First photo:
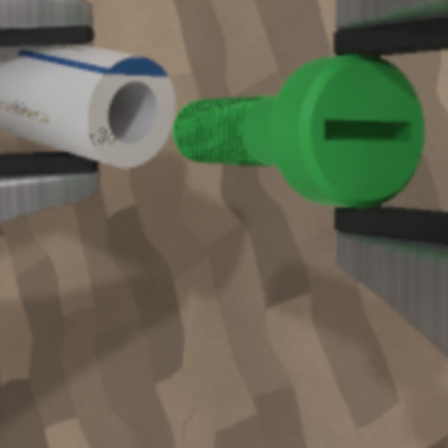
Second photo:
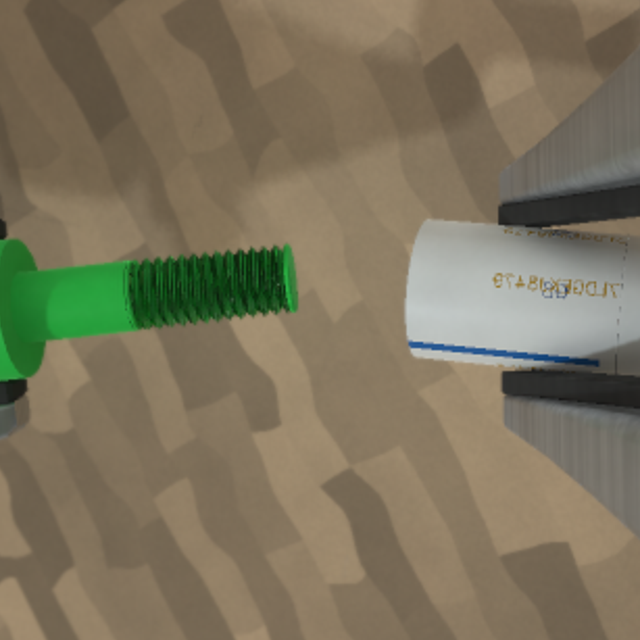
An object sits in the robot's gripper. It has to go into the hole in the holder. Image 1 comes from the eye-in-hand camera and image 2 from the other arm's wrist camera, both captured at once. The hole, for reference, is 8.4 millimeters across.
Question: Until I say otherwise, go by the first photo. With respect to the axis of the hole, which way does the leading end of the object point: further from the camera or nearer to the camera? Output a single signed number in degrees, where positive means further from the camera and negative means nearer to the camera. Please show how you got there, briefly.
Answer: Leading end at (199, 131)
30 mm back along its center line: (337, 130)
If it were straight, that would be at (391, 179)
The difference has a component of 52.6 px nearer to the camera
At about 5.88 px/mm, that's 52.6 / 5.88 = 8.9 mm
Its back end leans asin(8.9 / 30) = 17° that way, so its leading end points further from the camera
Answer: 17
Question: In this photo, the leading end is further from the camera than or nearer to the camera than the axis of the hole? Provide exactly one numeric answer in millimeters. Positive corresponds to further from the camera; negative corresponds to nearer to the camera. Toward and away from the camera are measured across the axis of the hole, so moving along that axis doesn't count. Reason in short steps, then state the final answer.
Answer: The first photo: leading end at (199, 131), hole at (133, 112)
The second photo: leading end at (293, 277), hole at (423, 288)
Let g be the gap along the axis, d the offset away from the first photo's camera, and s the offset downward in the first photo
s ≈ 0.2 mm
In the first photo it looks 8.5 mm out along the axis: 0.66 g + 0.76 d = 8.5
In the second photo it looks 14.4 mm out along the axis: 0.97 g - 0.22 d + 0.07 s = 14.4
Solving: g = 14.5 mm, d = -1.4 mm
Answer: -1.4
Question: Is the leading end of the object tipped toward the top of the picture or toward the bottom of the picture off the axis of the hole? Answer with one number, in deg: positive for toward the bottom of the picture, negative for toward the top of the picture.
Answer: 7
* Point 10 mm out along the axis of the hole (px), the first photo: (183, 125)
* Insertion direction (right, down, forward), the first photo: [-0.72, -0.15, 0.68]
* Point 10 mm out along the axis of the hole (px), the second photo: (336, 280)
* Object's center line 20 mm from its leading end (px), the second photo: (110, 298)
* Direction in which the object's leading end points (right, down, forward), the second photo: [0.99, -0.11, 0.06]
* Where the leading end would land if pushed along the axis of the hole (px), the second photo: (420, 289)
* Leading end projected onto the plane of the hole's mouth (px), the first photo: (125, 112)
